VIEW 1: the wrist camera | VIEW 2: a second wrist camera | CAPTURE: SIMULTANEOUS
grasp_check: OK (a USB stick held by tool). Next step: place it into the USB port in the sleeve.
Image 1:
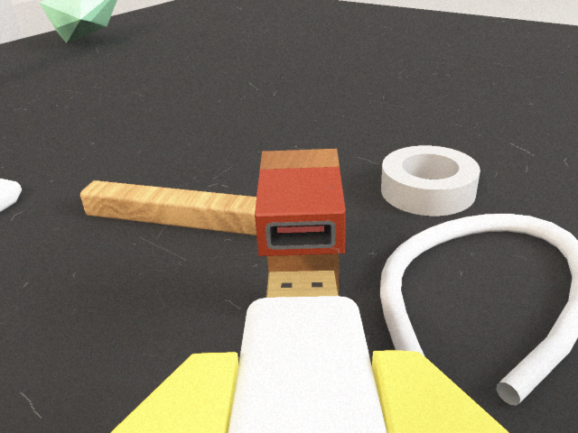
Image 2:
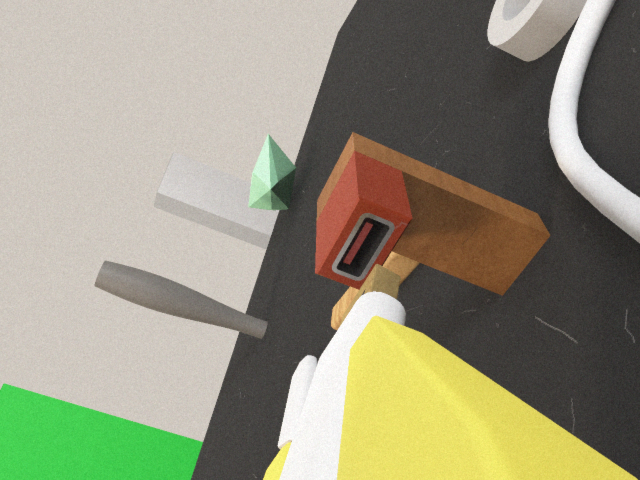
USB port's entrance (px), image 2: [362, 247]
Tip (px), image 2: [371, 296]
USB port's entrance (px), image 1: [300, 235]
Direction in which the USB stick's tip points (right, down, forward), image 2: [0.20, -0.45, 0.87]

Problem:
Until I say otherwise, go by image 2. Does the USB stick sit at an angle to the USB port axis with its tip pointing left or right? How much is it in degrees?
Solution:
Right, 10.2°

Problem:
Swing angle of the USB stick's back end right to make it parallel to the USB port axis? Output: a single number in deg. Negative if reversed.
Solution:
10.2
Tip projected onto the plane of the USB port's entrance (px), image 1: [301, 238]
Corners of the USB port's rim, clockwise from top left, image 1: [269, 226], [331, 224], [331, 244], [271, 246]

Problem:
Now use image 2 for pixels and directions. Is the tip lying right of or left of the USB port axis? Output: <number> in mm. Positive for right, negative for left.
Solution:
0.7
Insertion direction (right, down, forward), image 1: [0.01, -0.55, 0.84]
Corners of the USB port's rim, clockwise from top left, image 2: [365, 216], [390, 226], [359, 277], [335, 268]

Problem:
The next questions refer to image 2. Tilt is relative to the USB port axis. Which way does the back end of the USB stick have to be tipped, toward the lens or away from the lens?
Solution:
Away from the lens
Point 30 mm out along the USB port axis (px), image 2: [372, 366]
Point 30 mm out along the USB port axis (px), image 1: [302, 343]
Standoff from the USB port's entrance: 13.7 mm
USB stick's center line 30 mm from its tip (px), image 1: [305, 385]
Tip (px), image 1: [301, 281]
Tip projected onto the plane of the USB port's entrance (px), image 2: [366, 249]

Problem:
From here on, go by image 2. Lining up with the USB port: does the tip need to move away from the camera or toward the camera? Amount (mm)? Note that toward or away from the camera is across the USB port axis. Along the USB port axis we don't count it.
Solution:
Toward, 0.4 mm

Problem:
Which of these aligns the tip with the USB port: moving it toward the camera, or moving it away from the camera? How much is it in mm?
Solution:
Toward, 0.4 mm
